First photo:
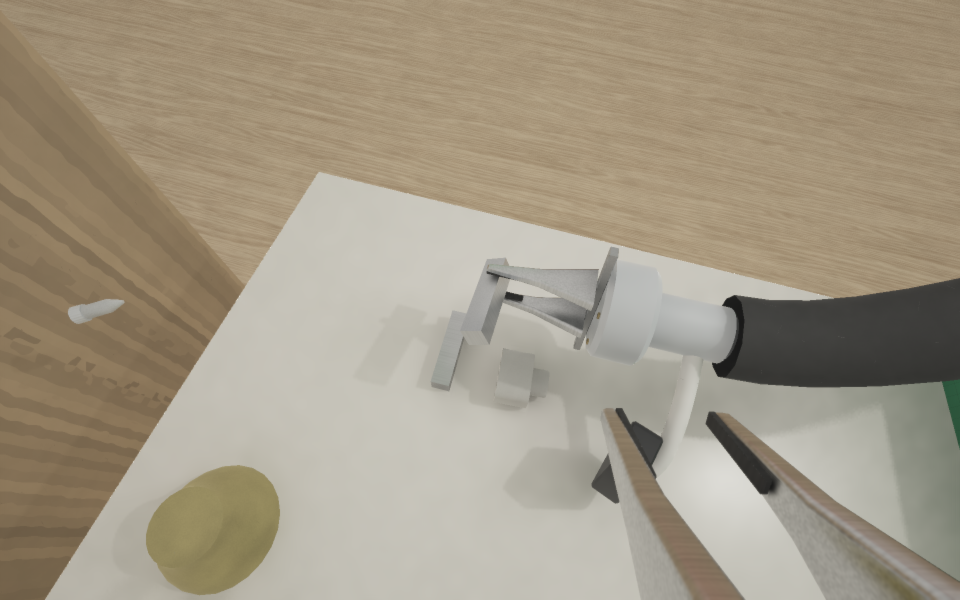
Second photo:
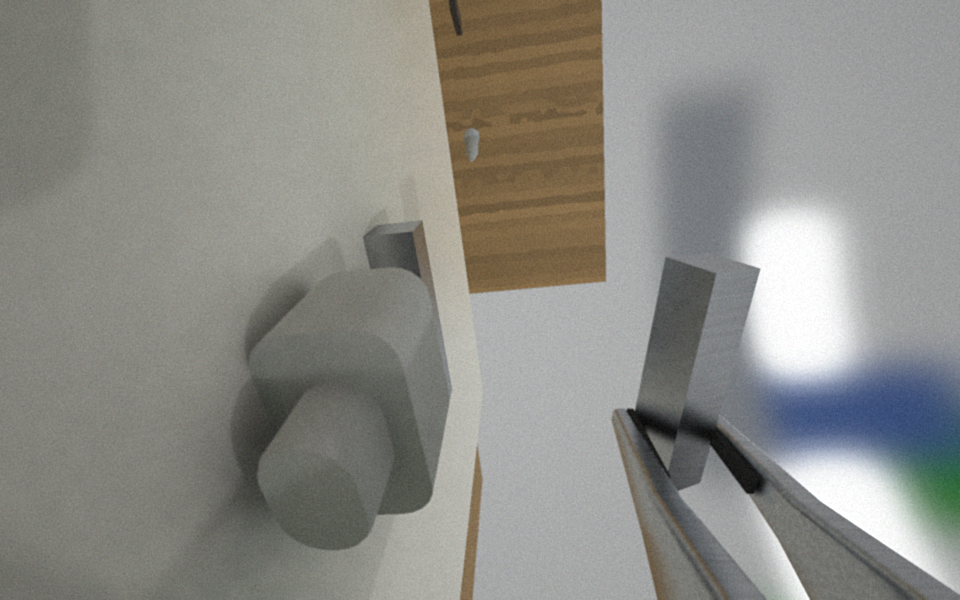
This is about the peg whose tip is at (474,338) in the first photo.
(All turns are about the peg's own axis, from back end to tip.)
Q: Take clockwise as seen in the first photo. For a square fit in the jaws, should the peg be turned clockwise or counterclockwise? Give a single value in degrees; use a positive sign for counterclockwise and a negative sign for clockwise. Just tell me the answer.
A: -23.7
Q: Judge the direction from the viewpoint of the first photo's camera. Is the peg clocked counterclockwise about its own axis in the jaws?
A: yes
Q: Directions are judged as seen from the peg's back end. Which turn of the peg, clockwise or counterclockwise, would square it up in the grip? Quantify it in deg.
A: counterclockwise, 23.7°
